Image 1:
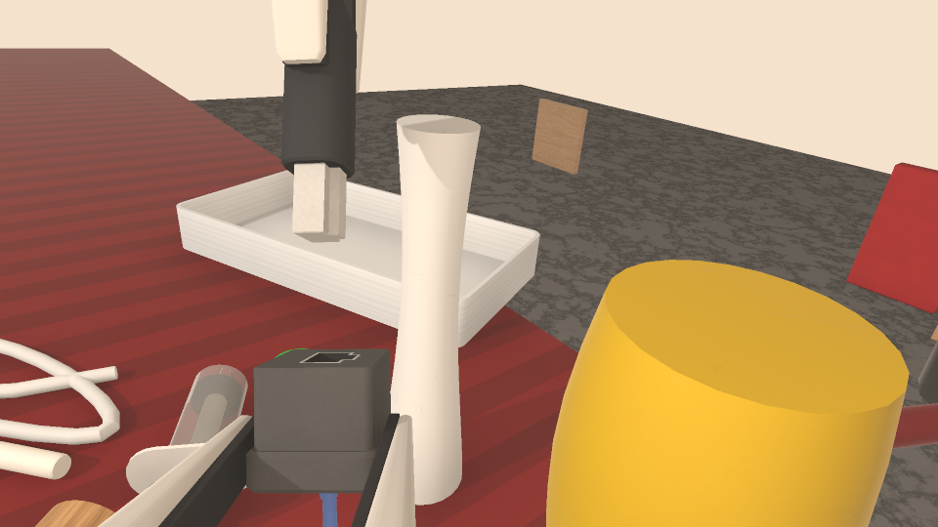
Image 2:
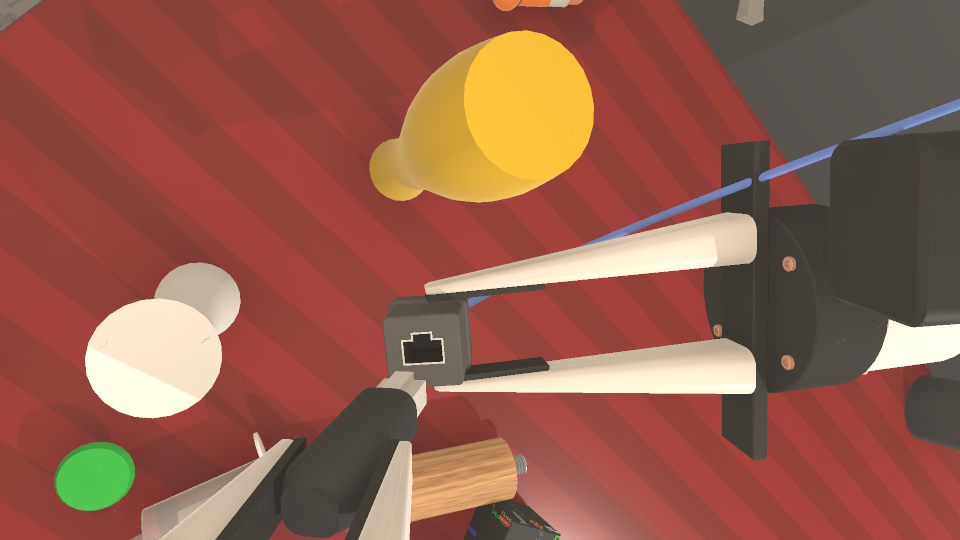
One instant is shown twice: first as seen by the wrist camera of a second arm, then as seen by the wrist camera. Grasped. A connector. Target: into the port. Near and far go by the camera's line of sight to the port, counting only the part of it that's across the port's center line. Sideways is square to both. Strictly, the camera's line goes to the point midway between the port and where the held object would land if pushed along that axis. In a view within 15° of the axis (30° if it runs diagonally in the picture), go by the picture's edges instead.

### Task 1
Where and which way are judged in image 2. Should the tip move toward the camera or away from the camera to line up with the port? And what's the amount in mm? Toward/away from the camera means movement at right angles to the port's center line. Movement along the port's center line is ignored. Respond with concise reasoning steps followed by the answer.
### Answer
Image 2: tip at [405, 390], port at [423, 351]
Image 1: tip at [317, 237], port at [328, 357]
Let g be the gap along the axis, d the offset away from image 2's camera, and s the offset to the right in image 2
s ≈ 0.1 mm
In image 2 it looks 11.3 mm out along the axis: 0.33 g + 0.94 d = 11.3
In image 1 it looks 25.8 mm out along the axis: 0.99 g + 0.11 d - 0.12 s = 25.8
Solving: g = 25.7 mm, d = 3.0 mm
=> toward, 3.0 mm
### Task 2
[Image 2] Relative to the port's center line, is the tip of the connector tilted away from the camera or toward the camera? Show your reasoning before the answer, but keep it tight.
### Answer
If it were straight, the connector would be seen about 24° from end-on
It's seen about 29° from end-on
Its tail end leans 29 - 24 = 5° away from the camera, so its tip points toward the camera
=> toward
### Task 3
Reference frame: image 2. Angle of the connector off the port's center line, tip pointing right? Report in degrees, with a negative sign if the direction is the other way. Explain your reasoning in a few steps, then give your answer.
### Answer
Tip at [405, 390]
50 mm back along its center line: [323, 494]
If it were straight, that would be at [359, 491]
The difference has a component of 31.8 px left
At about 5.39 px/mm, that's 31.8 / 5.39 = 5.9 mm
Its tail end leans asin(5.9 / 50) = 7° that way, so its tip points right
=> 7
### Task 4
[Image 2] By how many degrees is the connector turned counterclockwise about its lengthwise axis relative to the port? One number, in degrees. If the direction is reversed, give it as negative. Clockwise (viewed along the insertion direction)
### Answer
-3
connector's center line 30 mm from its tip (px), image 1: [320, 106]
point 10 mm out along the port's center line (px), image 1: [327, 310]
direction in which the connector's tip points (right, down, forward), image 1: [0.01, 0.99, -0.14]
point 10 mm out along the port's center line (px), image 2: [418, 362]
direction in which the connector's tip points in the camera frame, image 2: [0.18, -0.18, 0.97]
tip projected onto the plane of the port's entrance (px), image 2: [419, 359]
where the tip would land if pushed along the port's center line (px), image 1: [317, 356]
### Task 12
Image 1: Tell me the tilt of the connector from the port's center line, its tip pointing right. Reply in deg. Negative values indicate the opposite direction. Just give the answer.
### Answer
-2
